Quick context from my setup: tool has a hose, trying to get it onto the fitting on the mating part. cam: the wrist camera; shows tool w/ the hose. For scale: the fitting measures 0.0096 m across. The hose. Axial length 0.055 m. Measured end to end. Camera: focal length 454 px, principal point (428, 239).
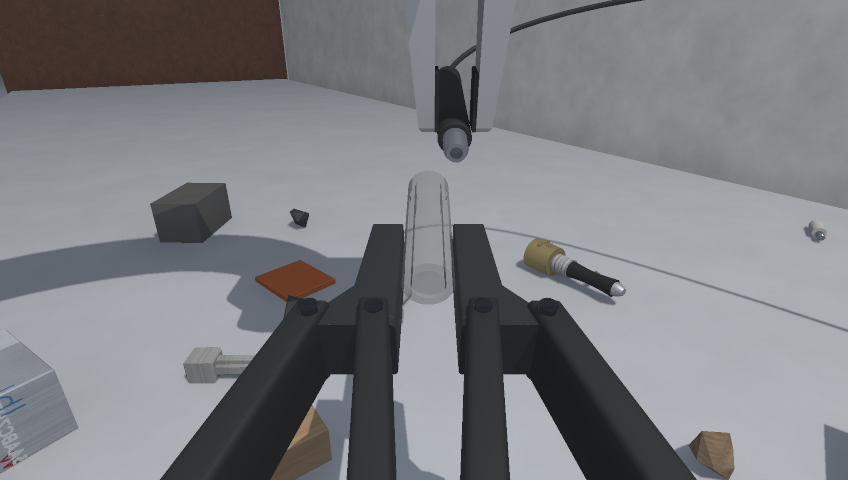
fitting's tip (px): (456, 153)
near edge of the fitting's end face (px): (456, 144)
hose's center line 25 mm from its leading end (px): (428, 225)
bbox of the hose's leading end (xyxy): [408, 170, 448, 205]
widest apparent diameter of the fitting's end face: 20 px
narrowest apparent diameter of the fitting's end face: 18 px
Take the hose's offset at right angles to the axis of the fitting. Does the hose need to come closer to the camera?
Yes.
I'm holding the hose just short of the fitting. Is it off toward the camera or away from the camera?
It's off away from the camera.
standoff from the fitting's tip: 5.8 mm
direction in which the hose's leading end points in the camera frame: [0.00, -0.58, 0.82]
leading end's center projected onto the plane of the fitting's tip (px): (428, 181)
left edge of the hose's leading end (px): (408, 189)
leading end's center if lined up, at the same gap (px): (457, 160)
